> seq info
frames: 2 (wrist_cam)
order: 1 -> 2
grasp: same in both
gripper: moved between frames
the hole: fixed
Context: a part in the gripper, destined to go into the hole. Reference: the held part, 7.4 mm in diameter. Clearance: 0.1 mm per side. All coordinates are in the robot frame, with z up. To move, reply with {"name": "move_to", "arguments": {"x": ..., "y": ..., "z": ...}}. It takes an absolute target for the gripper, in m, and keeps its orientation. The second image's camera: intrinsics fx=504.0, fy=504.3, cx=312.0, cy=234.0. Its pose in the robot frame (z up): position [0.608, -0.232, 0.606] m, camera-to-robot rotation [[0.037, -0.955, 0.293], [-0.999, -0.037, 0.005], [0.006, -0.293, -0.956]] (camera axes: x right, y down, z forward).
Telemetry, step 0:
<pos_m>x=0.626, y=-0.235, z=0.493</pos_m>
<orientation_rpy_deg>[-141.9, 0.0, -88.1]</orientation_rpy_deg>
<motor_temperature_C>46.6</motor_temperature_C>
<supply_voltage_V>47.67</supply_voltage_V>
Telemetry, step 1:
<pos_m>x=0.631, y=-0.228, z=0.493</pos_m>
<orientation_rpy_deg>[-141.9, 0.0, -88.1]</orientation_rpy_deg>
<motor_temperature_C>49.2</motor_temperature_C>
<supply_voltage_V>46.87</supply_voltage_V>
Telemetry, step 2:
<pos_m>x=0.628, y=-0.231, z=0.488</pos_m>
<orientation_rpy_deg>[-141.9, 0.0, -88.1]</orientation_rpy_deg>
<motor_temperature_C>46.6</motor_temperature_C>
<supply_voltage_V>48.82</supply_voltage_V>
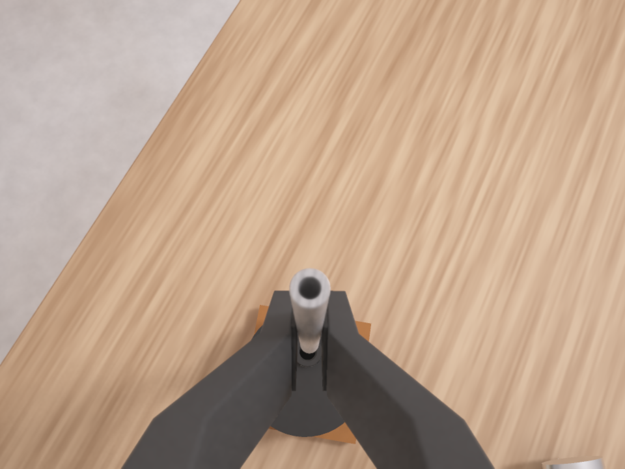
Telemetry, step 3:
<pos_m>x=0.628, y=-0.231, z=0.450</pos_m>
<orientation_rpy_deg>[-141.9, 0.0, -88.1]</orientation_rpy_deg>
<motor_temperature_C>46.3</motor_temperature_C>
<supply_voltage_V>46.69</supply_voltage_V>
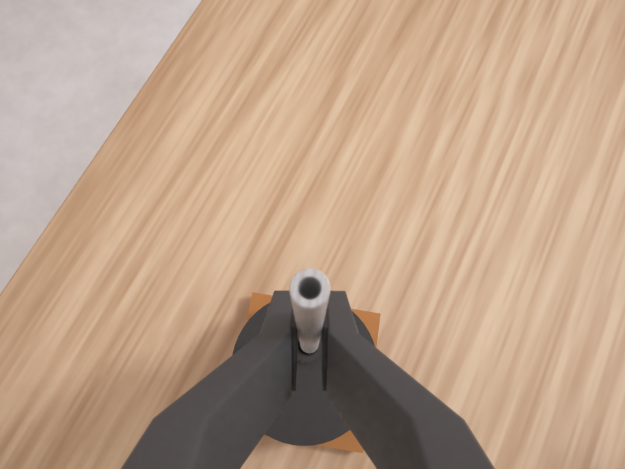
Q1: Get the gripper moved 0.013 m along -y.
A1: {"name": "move_to", "arguments": {"x": 0.628, "y": -0.244, "z": 0.450}}
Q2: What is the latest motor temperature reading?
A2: 46.3 C
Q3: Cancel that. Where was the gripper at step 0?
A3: x=0.626, y=-0.235, z=0.493
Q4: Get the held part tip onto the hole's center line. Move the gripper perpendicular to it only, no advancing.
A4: {"name": "move_to", "arguments": {"x": 0.628, "y": -0.230, "z": 0.450}}
